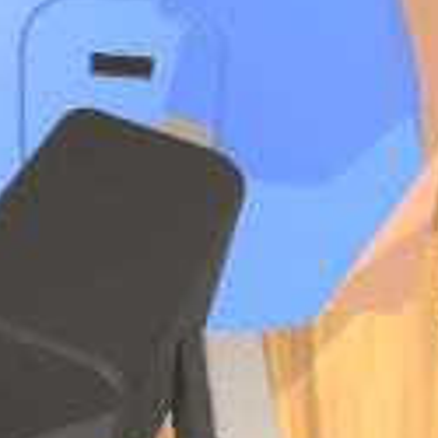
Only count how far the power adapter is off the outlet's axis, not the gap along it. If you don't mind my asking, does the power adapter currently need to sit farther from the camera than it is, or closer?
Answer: closer
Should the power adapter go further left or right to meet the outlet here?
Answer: left
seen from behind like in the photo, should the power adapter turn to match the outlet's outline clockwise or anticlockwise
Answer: anticlockwise
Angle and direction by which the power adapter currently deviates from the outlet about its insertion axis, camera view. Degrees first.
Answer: 8.8° clockwise
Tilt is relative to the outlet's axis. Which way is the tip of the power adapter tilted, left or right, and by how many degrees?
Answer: Right, 12.0 degrees
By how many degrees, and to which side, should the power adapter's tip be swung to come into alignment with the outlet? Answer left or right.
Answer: 12.0 degrees, left
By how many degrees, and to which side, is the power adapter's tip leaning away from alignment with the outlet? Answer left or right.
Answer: 12.0 degrees, right
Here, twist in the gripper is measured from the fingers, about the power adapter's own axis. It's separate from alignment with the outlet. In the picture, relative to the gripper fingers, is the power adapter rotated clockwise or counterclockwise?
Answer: It's rotated clockwise.
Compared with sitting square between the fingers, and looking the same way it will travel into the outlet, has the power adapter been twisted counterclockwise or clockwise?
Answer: clockwise
